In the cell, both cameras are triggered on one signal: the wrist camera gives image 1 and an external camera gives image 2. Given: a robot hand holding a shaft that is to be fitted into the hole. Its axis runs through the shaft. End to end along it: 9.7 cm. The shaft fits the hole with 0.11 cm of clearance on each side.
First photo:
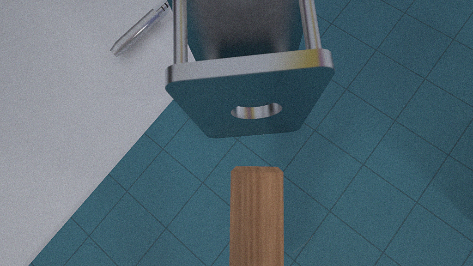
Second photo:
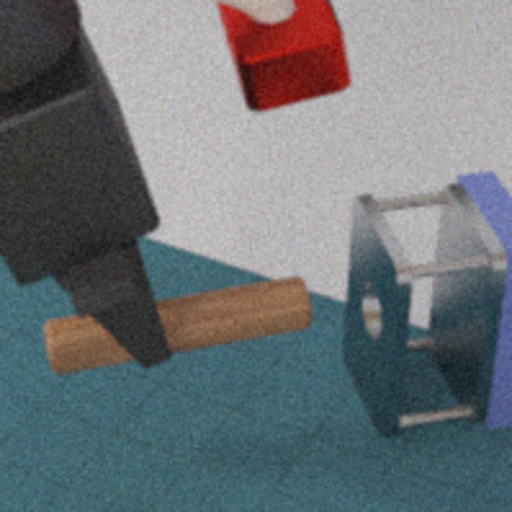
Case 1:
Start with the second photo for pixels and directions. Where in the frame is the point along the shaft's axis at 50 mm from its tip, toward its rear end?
x=175, y=325

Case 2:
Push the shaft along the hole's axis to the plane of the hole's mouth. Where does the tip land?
x=371, y=292

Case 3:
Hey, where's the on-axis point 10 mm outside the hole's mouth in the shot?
x=346, y=314

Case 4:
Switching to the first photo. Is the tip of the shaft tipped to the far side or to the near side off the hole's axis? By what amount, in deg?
Near side, 7°

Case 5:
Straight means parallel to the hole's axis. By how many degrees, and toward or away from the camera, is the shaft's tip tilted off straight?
7 degrees, toward the camera.

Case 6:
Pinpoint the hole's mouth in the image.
x=256, y=111

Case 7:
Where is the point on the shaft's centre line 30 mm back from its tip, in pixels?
x=256, y=246

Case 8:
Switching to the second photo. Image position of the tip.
x=307, y=301

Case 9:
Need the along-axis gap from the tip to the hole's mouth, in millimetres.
25.4 mm

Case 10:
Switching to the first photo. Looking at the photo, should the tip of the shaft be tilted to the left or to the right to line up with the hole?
To the left.

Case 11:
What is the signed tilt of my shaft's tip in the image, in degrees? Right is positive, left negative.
5°

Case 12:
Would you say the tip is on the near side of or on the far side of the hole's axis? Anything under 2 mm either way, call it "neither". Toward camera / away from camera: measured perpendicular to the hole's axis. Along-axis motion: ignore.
Near side

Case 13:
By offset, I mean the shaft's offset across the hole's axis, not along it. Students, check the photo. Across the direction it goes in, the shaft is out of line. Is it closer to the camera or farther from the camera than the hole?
Closer

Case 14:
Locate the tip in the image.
x=256, y=166

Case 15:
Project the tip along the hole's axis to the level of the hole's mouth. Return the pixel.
x=251, y=105

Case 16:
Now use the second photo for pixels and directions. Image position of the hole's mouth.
x=371, y=311

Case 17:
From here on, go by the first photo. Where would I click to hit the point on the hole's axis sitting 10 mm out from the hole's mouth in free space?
x=258, y=132
